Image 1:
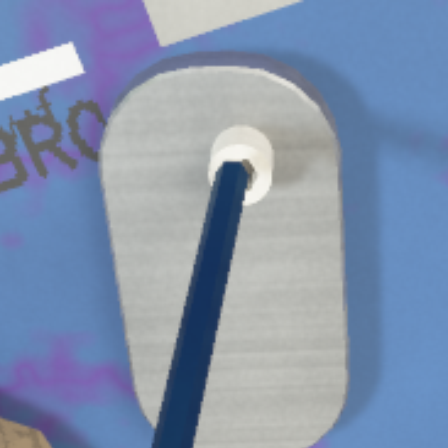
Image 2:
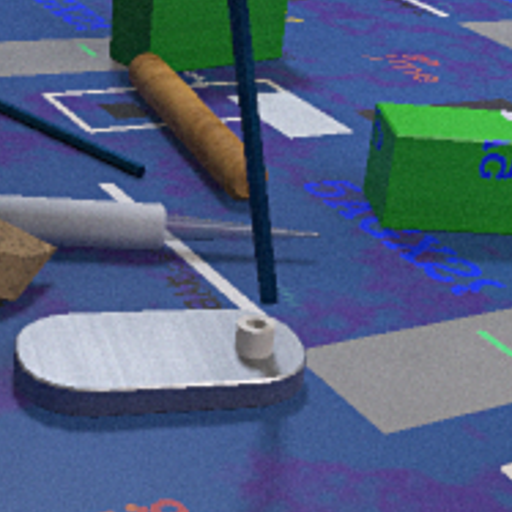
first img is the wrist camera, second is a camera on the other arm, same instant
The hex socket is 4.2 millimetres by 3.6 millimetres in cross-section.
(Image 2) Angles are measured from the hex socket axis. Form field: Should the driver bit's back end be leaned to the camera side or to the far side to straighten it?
The back end should be leaned 1.6° to the camera side.
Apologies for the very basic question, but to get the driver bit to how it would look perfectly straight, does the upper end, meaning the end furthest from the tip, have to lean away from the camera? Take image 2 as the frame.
No
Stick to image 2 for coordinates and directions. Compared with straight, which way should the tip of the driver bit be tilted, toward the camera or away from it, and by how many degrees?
Away from the camera, 1.6°
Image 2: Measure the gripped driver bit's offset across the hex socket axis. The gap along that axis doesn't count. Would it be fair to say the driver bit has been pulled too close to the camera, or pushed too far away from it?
pushed
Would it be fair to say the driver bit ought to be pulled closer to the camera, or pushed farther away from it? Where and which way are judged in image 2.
pulled
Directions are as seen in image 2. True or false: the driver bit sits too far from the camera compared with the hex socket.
True
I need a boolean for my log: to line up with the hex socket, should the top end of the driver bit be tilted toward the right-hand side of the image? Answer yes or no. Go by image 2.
yes
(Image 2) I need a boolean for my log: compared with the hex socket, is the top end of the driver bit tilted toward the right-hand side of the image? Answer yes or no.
no
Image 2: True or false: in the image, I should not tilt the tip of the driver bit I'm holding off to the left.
False
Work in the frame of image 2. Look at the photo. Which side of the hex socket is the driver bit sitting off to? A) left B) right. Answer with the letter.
B
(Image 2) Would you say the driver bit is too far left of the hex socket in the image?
No
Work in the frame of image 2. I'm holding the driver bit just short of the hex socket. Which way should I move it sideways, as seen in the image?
Left.
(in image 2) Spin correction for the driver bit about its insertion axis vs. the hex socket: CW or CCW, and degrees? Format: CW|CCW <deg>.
CCW 7.4
